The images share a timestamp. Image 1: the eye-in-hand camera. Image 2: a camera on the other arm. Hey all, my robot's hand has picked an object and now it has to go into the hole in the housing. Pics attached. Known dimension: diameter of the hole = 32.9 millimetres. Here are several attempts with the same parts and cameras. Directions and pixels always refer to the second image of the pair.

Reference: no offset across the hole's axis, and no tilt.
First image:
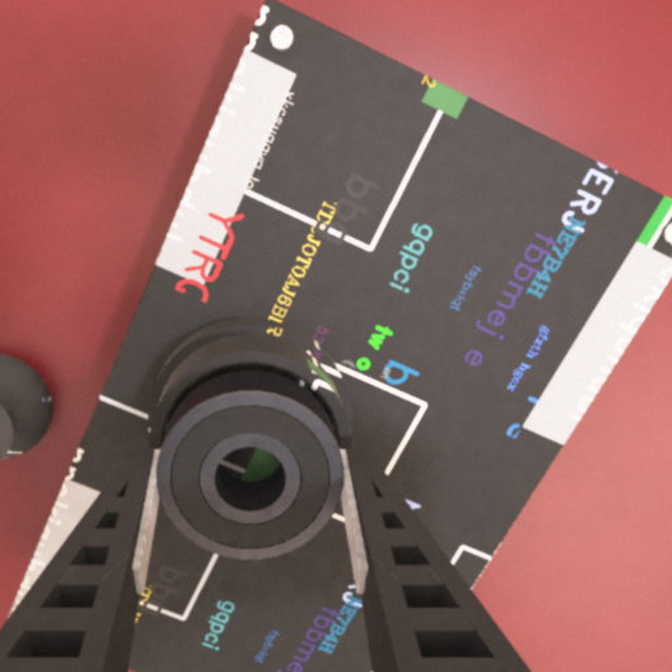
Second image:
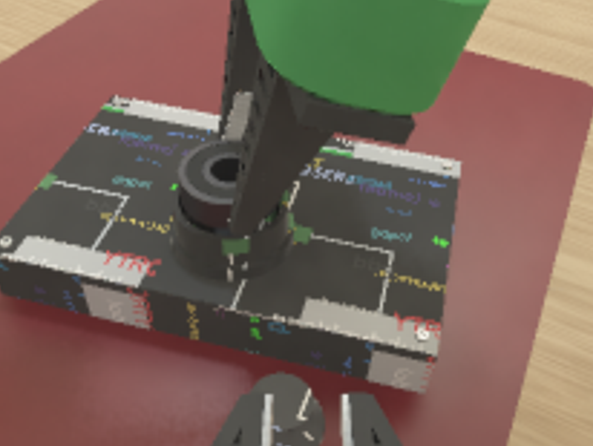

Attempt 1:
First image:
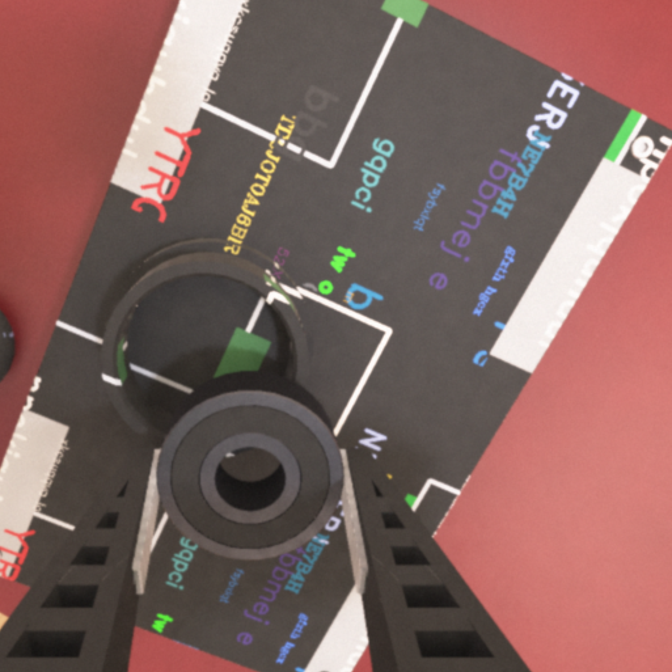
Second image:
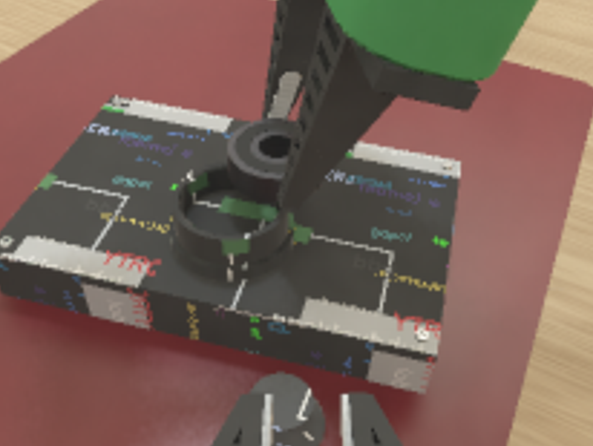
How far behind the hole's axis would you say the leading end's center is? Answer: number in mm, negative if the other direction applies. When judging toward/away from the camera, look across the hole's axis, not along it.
10
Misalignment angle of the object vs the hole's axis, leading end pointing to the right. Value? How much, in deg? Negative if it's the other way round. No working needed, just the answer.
0
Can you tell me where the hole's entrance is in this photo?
(231, 198)
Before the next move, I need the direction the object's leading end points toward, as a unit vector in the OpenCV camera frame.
[-0.05, 0.68, 0.73]

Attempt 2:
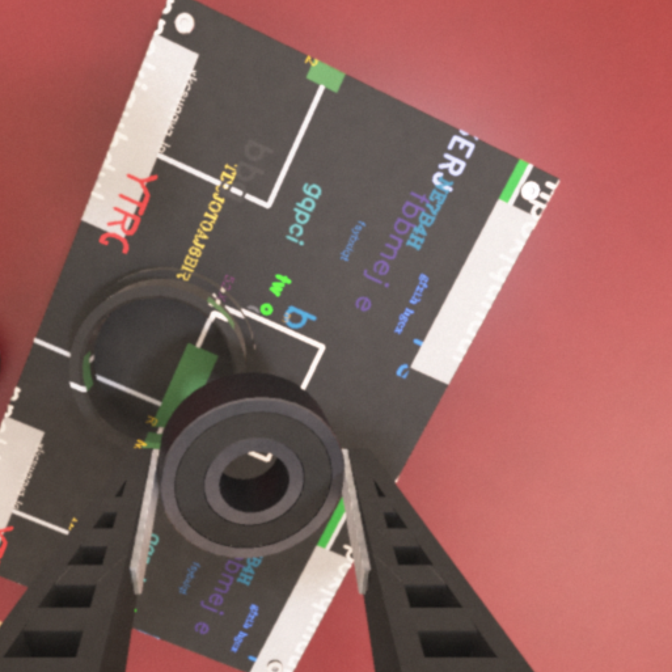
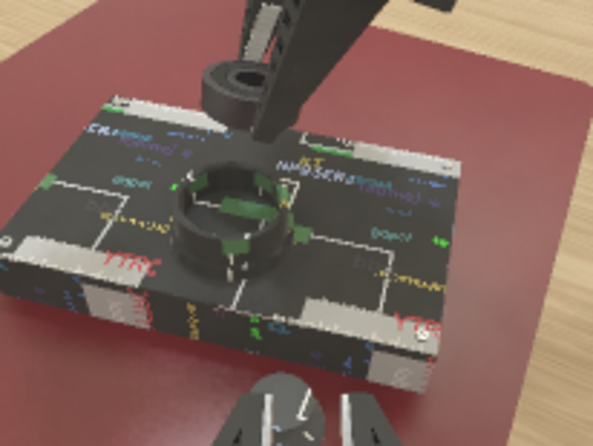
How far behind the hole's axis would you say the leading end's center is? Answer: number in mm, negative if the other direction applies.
20
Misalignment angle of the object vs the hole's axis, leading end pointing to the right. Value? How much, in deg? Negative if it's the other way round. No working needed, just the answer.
-7
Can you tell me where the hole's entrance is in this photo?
(231, 198)
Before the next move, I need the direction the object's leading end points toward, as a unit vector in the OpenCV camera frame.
[-0.17, 0.78, 0.60]

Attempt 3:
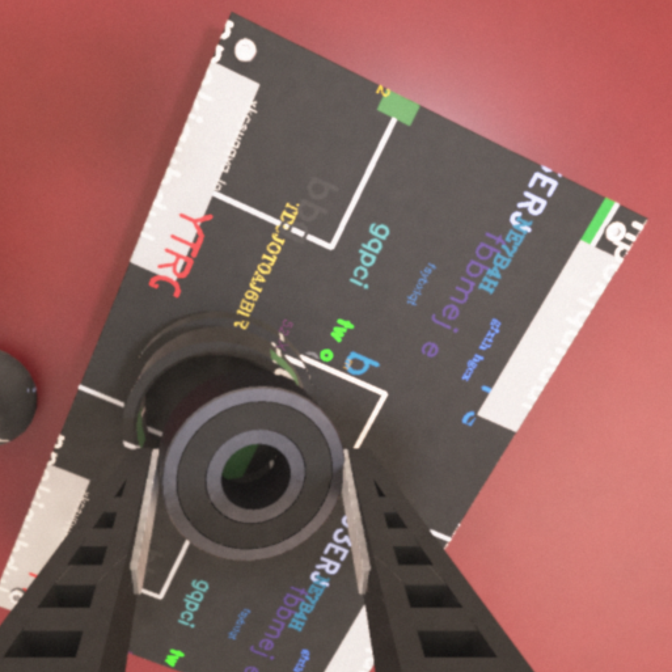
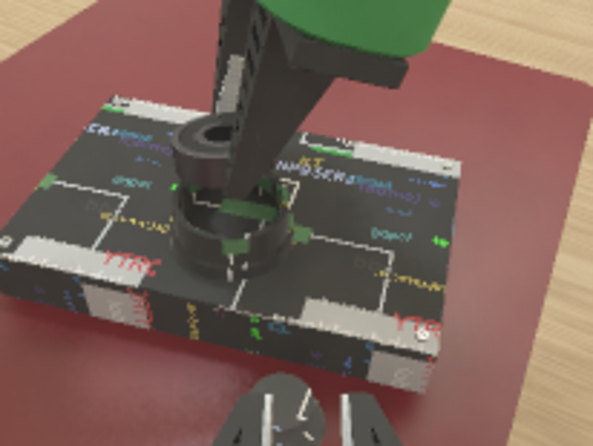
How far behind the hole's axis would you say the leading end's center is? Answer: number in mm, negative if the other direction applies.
6
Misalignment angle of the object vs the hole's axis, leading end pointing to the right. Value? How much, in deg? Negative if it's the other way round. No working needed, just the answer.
3
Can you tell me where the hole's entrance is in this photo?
(231, 198)
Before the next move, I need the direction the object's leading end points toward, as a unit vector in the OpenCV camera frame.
[0.03, 0.80, 0.60]

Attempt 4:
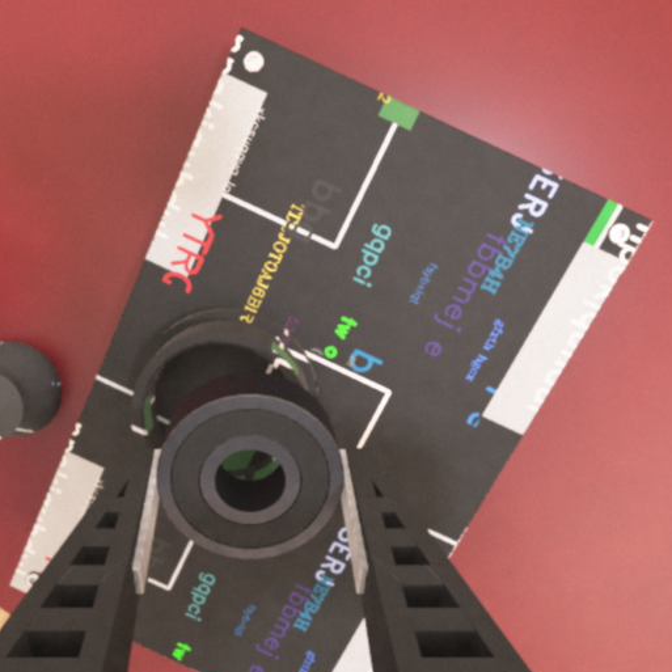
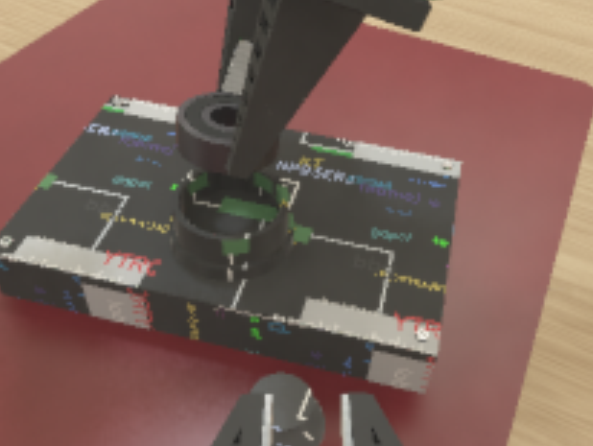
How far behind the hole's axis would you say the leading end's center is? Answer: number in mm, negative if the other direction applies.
8
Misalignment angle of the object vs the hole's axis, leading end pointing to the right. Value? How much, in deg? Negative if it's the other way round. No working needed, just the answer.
-5
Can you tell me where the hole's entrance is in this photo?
(231, 198)
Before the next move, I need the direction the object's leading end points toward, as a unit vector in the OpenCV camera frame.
[-0.14, 0.74, 0.65]
